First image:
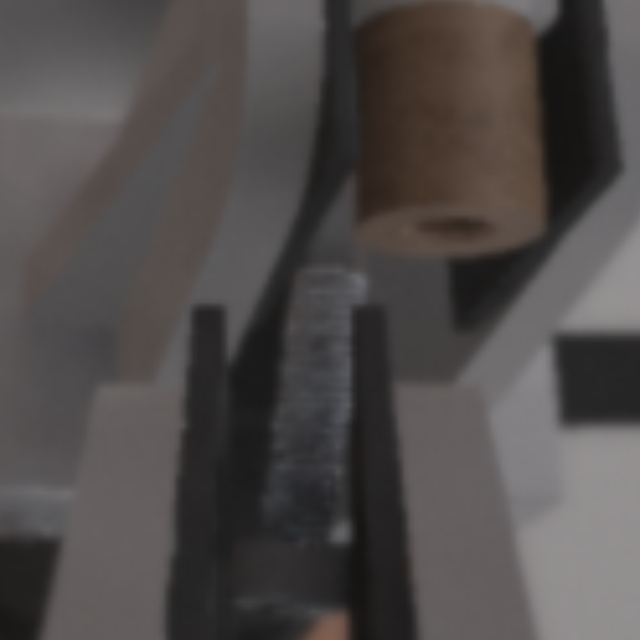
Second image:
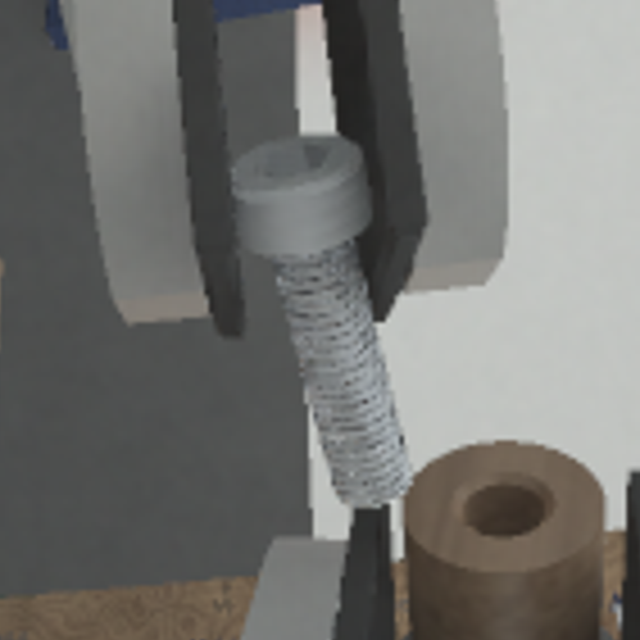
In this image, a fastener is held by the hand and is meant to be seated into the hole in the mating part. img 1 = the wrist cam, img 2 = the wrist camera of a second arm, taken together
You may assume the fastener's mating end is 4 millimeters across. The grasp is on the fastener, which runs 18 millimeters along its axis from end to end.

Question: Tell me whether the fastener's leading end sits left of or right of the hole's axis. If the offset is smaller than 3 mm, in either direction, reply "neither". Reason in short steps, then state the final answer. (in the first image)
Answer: Leading end at x=330, y=278, hole at x=450, y=231
Gap along the axis ≈ 2.6 mm
Pushed straight in, it lands at x=330, y=233
Its miss has a component of 120.0 px left
Scale that way ≈ 18.45 px/mm
Offset = 120.0 / 18.45 = 6.5 mm
=> left
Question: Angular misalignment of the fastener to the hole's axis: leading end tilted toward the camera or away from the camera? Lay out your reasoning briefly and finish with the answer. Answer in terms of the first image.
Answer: If it were straight, the fastener would be seen about 75° from end-on
It's seen about 72° from end-on
Its back end leans 75 - 72 = 3° toward the camera, so its leading end points away from the camera
=> away
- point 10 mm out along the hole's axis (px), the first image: x=456, y=411
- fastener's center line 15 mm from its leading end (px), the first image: x=294, y=551
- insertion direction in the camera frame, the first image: [-0.01, -0.89, 0.46]
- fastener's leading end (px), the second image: x=373, y=484
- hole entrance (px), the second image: x=503, y=503
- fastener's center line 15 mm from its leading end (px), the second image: x=306, y=221
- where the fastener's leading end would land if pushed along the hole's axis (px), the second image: x=377, y=523
